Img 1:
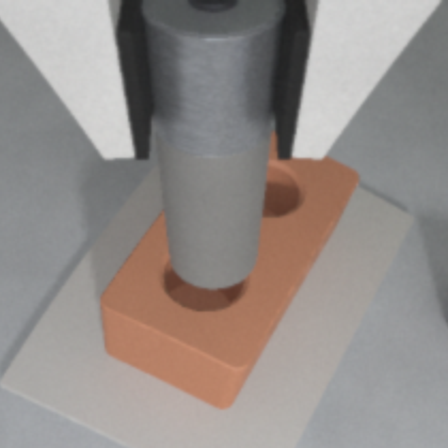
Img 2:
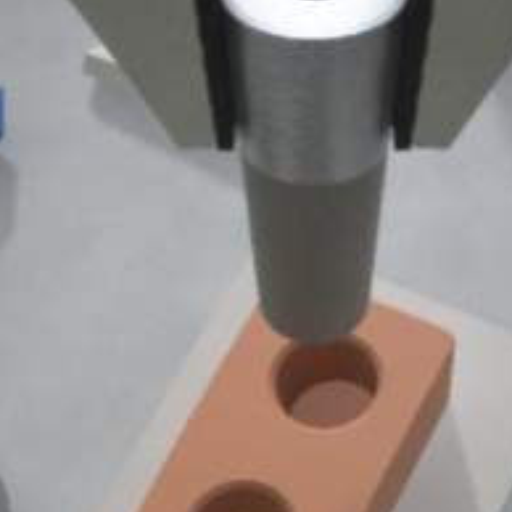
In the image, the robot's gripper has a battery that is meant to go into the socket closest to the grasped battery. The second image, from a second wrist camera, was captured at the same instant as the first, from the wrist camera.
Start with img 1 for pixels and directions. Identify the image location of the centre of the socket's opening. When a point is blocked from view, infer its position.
(204, 273)

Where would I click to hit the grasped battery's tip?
(213, 254)

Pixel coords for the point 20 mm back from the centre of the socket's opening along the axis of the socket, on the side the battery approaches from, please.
(213, 226)

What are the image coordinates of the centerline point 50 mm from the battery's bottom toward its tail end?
(213, 78)

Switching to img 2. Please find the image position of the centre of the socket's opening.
(325, 379)

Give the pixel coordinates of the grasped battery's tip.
(314, 298)

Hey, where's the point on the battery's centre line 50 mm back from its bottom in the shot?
(314, 83)

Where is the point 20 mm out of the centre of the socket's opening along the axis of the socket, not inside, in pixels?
(313, 326)

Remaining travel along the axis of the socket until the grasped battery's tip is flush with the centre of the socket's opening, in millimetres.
18.4 mm

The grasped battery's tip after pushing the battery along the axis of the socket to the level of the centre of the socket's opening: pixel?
(325, 349)

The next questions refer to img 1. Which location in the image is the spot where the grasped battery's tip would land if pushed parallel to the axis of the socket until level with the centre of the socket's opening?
(204, 296)

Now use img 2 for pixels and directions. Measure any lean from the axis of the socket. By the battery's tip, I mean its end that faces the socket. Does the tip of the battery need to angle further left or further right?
Further right

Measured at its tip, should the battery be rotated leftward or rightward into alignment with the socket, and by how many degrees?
Rightward, 6.3°

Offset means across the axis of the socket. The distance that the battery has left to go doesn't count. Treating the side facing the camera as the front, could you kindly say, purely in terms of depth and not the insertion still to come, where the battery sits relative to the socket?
Behind it

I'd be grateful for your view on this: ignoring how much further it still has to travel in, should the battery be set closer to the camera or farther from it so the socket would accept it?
closer

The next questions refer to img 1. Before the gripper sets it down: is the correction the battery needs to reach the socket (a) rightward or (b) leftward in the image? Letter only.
b

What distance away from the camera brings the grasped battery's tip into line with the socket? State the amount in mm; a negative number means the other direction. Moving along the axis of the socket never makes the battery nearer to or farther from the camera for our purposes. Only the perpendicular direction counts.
6.4

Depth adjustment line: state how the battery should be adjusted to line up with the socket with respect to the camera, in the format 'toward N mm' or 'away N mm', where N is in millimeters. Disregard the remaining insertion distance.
away 6.4 mm
